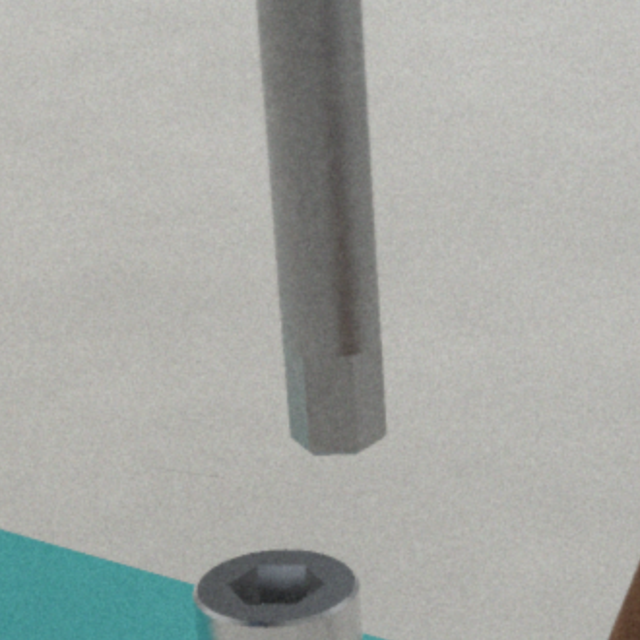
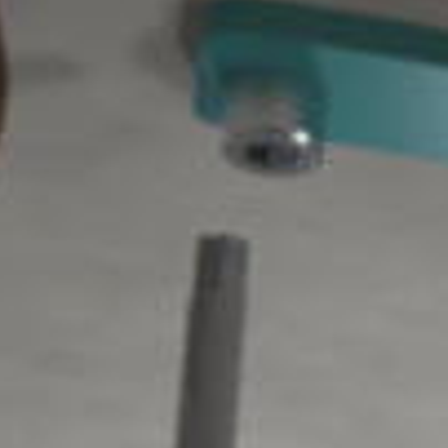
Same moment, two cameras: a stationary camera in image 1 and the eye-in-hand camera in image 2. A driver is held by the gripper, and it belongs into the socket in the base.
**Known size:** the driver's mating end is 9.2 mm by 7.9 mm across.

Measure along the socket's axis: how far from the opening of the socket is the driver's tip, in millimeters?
15 mm
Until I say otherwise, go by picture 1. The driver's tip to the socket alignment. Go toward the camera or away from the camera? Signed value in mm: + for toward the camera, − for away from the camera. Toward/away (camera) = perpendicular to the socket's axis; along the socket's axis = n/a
-1
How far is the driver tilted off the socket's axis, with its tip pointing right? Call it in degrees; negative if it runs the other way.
0
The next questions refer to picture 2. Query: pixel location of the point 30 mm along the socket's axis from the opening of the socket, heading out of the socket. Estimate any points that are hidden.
(253, 327)
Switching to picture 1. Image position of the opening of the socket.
(275, 584)
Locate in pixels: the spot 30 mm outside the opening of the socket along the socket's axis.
(254, 293)
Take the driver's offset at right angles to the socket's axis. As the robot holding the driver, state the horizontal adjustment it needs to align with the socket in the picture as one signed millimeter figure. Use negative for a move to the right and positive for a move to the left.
+7 mm
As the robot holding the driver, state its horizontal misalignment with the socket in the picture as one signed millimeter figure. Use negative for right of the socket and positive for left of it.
-7 mm
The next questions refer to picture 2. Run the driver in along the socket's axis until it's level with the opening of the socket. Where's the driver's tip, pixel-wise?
(232, 161)
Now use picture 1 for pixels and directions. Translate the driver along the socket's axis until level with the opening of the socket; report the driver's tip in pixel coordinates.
(347, 582)
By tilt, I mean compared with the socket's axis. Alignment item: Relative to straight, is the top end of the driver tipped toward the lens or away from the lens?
The top end is tipped 2° away from the lens.
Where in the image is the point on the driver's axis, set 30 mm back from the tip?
(317, 128)
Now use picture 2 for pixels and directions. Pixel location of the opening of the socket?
(271, 155)
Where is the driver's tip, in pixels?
(223, 243)
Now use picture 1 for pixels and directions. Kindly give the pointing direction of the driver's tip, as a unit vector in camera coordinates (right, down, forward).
[0.09, 0.89, 0.44]
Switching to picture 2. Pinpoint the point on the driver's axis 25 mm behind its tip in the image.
(209, 392)
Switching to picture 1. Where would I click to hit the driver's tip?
(338, 441)
